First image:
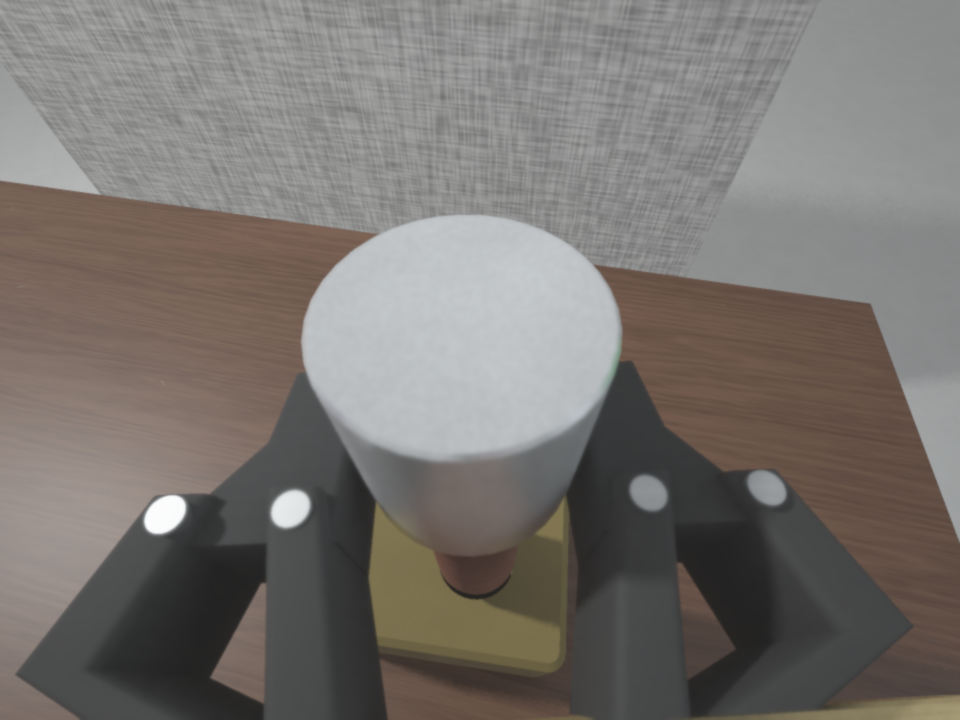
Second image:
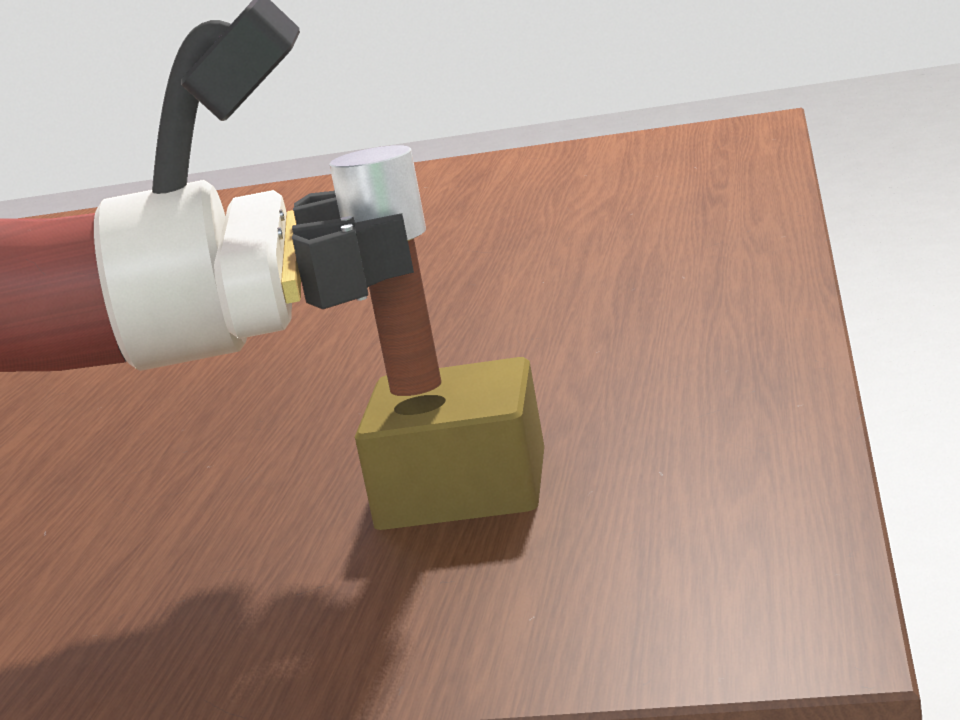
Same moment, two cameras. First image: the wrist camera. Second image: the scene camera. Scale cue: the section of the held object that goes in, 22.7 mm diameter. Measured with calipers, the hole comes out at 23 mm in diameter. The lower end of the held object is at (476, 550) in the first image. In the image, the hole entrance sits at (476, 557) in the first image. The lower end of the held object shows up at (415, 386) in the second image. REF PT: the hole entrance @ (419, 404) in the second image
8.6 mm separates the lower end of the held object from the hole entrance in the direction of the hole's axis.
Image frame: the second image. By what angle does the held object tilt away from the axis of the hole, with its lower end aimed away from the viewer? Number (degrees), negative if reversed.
0
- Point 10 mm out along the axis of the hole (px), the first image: (476, 549)
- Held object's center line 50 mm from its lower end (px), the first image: (472, 487)
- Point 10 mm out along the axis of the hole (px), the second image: (415, 383)
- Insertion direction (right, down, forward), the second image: [0.17, 0.93, 0.32]
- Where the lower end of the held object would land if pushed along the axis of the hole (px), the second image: (419, 404)
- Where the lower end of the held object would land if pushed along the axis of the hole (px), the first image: (476, 557)
